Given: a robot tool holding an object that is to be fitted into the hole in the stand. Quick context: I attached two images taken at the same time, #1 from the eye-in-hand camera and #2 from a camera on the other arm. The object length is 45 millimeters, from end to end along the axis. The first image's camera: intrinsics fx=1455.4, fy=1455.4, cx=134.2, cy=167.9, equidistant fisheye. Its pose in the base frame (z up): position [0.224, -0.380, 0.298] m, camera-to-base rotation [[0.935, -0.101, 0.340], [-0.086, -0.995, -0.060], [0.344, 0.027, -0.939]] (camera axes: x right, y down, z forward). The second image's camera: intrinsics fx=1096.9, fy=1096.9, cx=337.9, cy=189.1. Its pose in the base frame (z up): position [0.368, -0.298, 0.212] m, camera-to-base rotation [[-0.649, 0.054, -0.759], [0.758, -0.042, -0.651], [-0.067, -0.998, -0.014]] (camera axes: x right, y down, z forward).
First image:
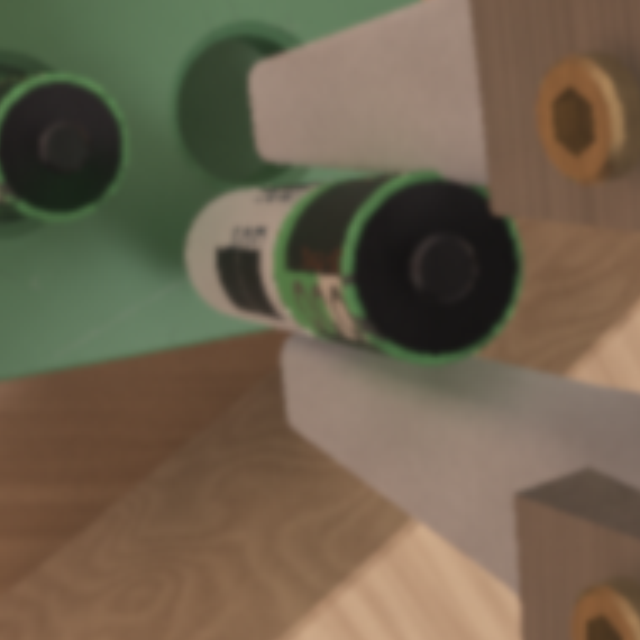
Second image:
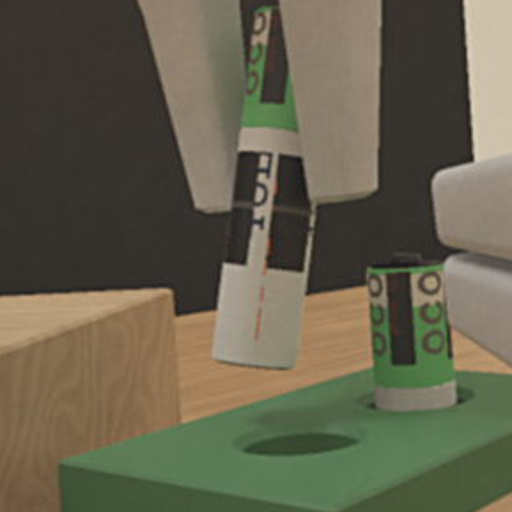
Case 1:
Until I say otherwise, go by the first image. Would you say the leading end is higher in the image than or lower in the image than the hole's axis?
Lower

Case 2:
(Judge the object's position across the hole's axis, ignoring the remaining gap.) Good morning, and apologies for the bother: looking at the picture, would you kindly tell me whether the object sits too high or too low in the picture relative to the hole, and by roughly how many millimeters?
Too low, by 12.2 mm

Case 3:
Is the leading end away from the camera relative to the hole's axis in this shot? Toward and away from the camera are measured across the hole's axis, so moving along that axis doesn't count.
No

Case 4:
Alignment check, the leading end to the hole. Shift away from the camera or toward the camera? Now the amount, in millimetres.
Away, 2.5 mm

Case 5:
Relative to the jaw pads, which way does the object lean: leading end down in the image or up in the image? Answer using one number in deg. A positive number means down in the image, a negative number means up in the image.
7

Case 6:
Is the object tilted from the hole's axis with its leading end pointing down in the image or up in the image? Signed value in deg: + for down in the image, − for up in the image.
3

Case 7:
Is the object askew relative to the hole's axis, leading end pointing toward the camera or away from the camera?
Away
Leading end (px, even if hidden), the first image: x=247, y=253
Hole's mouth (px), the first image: x=252, y=109
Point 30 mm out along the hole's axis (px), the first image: x=433, y=105
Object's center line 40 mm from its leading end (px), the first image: x=412, y=266
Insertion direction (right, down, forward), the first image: [-0.34, -0.03, 0.94]
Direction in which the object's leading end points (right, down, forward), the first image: [-0.16, 0.04, 0.99]
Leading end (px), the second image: x=253, y=364
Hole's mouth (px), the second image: x=300, y=437
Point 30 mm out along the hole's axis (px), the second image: x=282, y=174
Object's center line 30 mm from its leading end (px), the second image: x=283, y=124
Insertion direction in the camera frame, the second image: [0.07, 1.00, 0.01]
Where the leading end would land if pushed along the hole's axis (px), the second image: x=257, y=419
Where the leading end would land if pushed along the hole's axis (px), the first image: x=214, y=247

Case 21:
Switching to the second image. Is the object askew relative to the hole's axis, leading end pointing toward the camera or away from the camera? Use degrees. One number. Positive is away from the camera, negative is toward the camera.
-4
